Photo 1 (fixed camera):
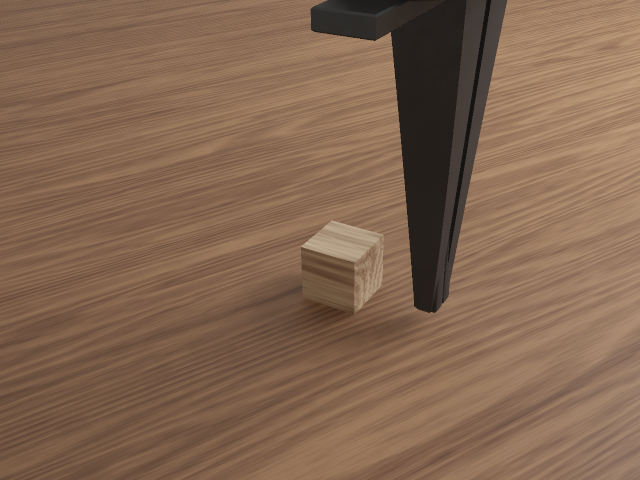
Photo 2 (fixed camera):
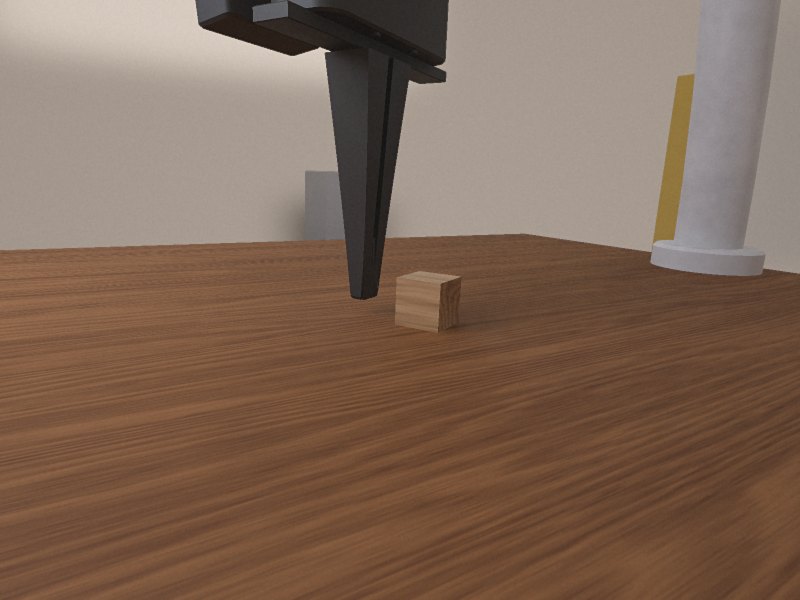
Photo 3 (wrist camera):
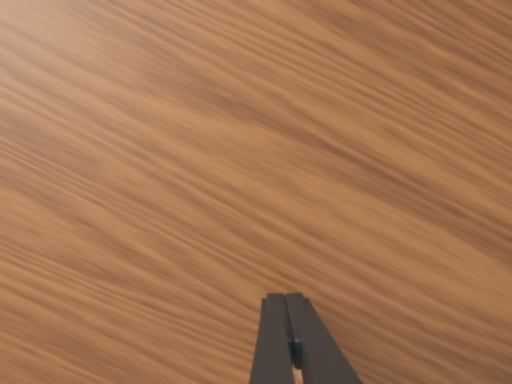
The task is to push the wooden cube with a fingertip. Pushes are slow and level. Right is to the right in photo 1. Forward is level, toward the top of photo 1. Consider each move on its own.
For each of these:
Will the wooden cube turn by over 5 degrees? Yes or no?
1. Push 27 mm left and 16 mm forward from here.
No
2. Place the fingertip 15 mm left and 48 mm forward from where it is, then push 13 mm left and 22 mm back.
No
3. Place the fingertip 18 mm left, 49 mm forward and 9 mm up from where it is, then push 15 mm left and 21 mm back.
Yes
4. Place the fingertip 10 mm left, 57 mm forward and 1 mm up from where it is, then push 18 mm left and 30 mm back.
No
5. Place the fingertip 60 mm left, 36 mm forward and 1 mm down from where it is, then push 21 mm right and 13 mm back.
No
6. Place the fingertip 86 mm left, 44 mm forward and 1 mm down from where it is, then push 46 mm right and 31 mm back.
Yes
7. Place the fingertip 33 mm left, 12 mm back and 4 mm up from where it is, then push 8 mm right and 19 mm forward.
Yes
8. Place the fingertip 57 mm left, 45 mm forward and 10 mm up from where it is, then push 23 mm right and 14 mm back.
Yes
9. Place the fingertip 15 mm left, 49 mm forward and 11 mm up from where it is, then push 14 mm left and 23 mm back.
No
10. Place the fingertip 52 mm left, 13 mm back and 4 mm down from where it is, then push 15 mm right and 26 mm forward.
No
